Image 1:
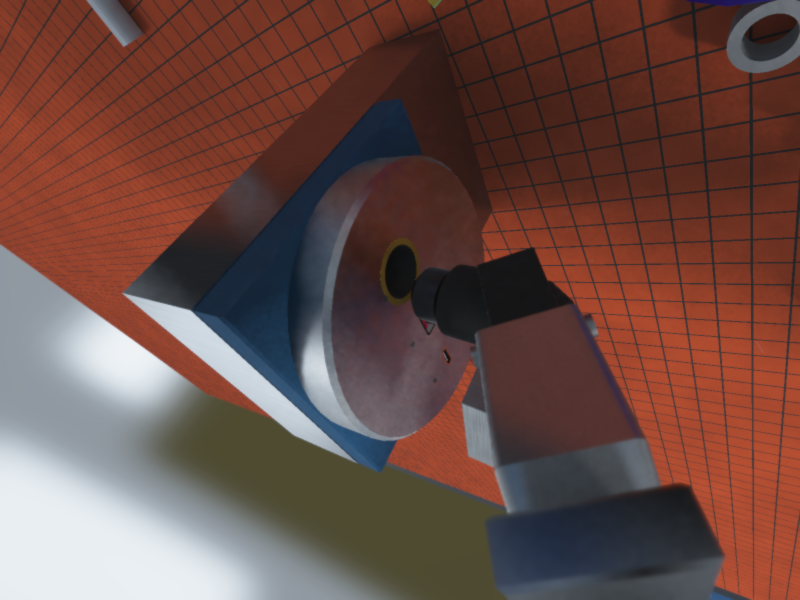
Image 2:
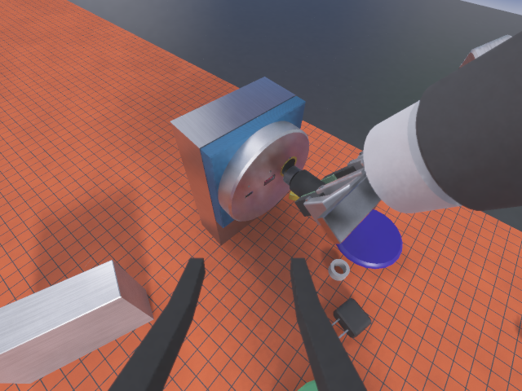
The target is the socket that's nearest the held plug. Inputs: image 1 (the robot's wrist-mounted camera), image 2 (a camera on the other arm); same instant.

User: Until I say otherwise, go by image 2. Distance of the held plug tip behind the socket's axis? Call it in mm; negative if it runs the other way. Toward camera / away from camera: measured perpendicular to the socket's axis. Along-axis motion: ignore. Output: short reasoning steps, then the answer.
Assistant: Image 2: tip at (288, 172), socket at (288, 166)
Image 1: tip at (421, 291), socket at (401, 271)
Let g be the gap along the axis, d the offset away from image 2's camera, and s the offset downward in image 2
s ≈ 5.0 mm
In image 2 it looks 3.3 mm out along the axis: 0.91 g + 0.41 d = 3.3
In image 1 it looks 6.1 mm across the axis (down is positive): -1.0 d + 0.06 s = 6.1
Solving: g = 6.2 mm, d = -5.8 mm
So: -5.8
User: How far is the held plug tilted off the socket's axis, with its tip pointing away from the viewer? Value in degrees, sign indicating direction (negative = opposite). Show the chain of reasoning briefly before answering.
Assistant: If it were straight, the held plug would be seen about 67° from end-on
It's seen about 62° from end-on
Its rear end leans 67 - 62 = 5° toward the viewer, so its tip points away from the viewer
So: 5
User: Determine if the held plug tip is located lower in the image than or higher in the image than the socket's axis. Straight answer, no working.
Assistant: Lower
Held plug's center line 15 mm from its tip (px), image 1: (459, 301)
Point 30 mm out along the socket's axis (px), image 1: (480, 280)
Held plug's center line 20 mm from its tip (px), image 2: (303, 183)
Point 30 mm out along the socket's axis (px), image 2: (311, 184)
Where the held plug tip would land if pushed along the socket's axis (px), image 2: (283, 169)
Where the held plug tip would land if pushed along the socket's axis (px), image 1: (407, 289)
